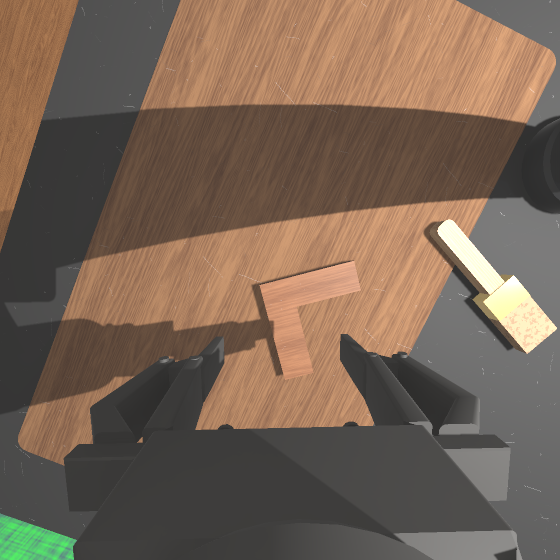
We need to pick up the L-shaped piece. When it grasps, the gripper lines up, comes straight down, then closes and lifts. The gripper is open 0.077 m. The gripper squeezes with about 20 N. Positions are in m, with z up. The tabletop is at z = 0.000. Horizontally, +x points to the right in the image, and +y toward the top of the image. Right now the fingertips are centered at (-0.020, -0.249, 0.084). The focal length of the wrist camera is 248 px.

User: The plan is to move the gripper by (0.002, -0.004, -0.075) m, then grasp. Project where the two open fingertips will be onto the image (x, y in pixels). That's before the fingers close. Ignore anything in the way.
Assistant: (242, 324) and (322, 322)

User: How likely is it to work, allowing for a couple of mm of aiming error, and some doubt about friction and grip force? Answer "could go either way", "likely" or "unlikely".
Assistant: likely

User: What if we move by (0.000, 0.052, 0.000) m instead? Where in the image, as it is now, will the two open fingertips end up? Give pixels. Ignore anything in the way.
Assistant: (222, 271) and (342, 269)

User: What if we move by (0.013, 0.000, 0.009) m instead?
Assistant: (241, 355) and (363, 352)

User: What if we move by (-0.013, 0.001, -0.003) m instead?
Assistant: (206, 346) and (320, 343)

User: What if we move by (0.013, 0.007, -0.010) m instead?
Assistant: (245, 334) and (355, 332)

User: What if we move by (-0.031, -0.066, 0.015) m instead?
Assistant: (171, 460) and (294, 457)

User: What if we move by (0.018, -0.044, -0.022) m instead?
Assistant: (254, 394) and (354, 392)

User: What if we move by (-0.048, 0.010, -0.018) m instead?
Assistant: (162, 327) and (268, 325)
